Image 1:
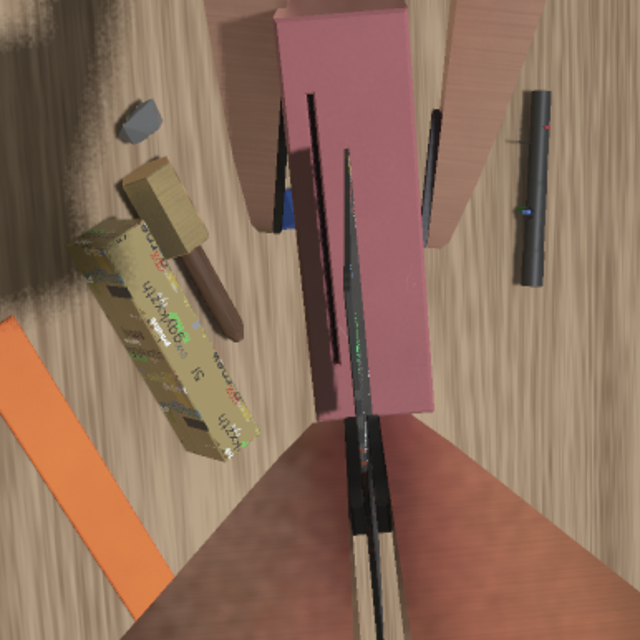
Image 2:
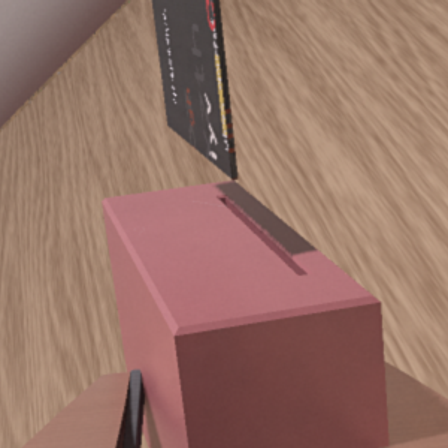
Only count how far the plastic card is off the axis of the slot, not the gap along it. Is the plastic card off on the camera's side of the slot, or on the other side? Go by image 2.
the other side
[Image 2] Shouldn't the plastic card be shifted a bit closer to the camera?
Yes
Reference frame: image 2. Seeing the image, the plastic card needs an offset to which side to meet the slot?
The right
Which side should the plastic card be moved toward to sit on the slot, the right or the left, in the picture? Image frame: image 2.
right
